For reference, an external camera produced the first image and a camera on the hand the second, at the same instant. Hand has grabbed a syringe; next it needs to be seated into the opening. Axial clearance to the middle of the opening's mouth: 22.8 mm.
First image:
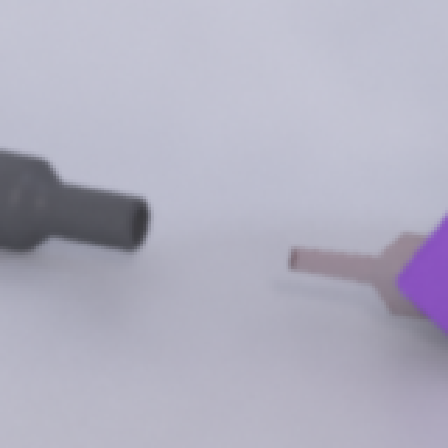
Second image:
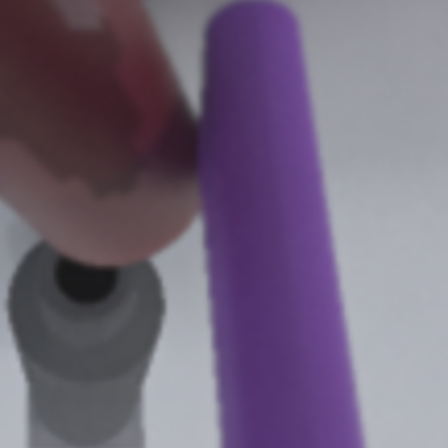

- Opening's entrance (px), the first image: (139, 225)
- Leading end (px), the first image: (292, 258)
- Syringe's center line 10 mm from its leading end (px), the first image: (371, 269)
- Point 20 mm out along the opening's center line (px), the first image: (283, 252)
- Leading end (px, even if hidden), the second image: (149, 216)
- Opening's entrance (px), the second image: (86, 272)
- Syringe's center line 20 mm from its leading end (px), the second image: (90, 137)
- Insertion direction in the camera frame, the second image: [0.03, 0.30, 0.95]
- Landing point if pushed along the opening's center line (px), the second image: (138, 278)
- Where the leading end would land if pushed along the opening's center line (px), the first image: (126, 227)
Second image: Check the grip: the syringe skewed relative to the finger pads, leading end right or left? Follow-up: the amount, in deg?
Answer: 10 deg right
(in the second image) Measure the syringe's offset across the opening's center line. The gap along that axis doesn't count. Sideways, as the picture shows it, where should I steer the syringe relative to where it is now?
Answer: Further left
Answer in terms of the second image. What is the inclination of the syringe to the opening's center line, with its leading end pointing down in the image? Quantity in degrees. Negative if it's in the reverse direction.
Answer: 0
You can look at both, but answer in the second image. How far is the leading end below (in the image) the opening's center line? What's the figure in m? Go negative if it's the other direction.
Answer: 0.0005
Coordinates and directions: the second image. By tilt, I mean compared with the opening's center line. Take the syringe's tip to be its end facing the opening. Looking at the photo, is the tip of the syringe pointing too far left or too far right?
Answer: It's pointing too far right.
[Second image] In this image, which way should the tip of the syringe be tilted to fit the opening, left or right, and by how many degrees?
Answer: Left, 10 degrees
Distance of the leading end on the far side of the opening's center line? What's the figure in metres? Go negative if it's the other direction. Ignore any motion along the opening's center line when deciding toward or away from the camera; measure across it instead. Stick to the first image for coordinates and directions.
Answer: -0.0036
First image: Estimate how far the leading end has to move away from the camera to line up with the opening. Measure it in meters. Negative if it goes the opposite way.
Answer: 0.0036
